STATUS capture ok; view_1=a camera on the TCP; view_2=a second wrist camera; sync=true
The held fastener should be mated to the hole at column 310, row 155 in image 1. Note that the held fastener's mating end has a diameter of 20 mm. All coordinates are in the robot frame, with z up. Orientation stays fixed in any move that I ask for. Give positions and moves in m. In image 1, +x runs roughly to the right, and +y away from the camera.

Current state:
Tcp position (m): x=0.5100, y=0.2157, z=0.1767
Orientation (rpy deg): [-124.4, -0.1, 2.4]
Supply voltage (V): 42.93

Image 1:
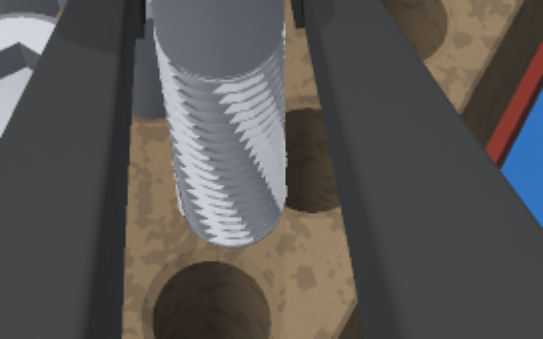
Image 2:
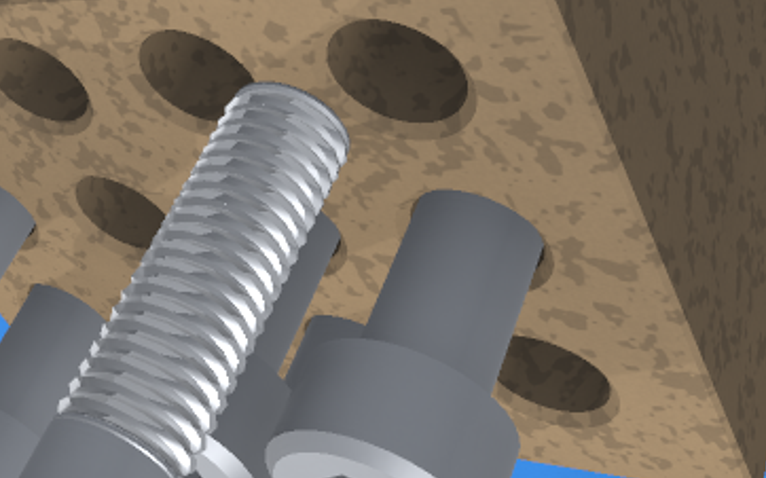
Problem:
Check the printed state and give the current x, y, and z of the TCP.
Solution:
x=0.5100, y=0.2157, z=0.1767
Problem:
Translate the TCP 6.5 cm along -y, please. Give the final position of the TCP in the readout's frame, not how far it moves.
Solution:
x=0.5100, y=0.1507, z=0.1767
